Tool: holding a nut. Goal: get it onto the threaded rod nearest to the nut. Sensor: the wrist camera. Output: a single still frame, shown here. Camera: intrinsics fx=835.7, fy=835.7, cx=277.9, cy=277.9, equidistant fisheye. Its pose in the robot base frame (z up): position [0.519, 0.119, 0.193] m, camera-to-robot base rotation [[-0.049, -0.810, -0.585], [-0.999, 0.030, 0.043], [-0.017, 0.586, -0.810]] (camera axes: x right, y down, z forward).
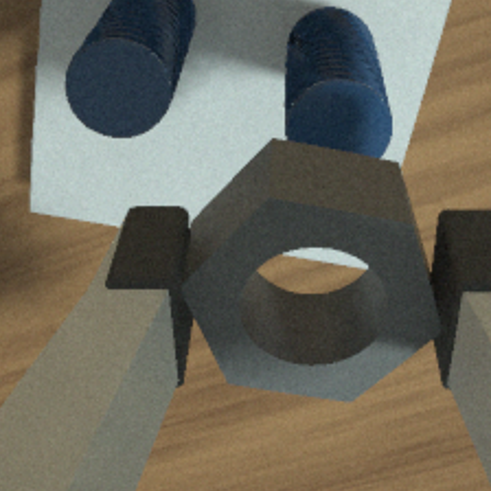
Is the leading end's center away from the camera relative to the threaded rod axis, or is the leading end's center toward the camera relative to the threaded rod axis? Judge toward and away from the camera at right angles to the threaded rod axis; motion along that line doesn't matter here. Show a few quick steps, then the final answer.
Leading end at (312, 240), threaded rod at (339, 130)
Gap along the axis ≈ 28.1 mm
Pushed straight on, it lands at (309, 155)
Its miss has a component of 22.8 px away from the camera
Scale that way ≈ 4.97 px/mm
Offset = 22.8 / 4.97 = 4.6 mm
Answer: Away

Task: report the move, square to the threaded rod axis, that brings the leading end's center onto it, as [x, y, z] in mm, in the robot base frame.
[4.8, -5.5, 0.0]

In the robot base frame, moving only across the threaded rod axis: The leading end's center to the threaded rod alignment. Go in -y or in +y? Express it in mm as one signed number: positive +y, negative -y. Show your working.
Move right ≈ 5.7 mm, along [0.04, -1.00, 0.00]
Move away from the camera ≈ -4.6 mm, along [-1.00, -0.04, 0.00]
y: 5.7 × -1.0 + -4.6 × -0.04 = -5.5 mm
Answer: -5.5

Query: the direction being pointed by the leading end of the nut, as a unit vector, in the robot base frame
[0.00, 0.00, -1.00]

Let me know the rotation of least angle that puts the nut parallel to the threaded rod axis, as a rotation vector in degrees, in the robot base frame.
[0, 0, 0]

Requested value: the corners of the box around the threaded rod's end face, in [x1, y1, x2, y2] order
[288, 84, 389, 174]

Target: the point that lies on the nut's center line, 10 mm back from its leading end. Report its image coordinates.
(313, 279)

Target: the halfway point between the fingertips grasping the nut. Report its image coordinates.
(312, 260)

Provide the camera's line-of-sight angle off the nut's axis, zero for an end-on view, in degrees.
33

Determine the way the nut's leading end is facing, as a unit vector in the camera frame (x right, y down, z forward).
[0.02, -0.59, 0.81]

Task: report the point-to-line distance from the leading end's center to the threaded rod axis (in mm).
7.3
